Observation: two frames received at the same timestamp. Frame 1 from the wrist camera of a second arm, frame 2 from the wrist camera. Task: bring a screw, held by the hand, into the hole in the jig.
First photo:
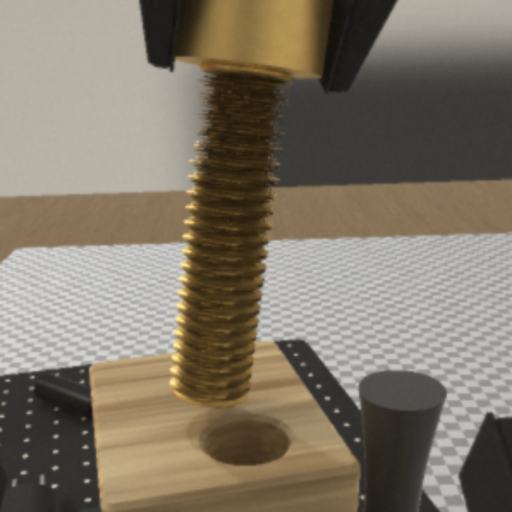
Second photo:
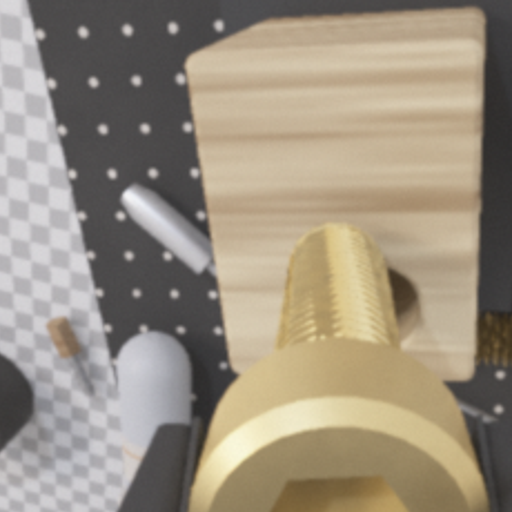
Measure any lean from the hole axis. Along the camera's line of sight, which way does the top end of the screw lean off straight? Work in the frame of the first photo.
Away from the camera
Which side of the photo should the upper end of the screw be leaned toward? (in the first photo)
The left.
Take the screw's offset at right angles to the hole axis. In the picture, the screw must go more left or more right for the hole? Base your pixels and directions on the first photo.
More right
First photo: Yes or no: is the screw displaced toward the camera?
No
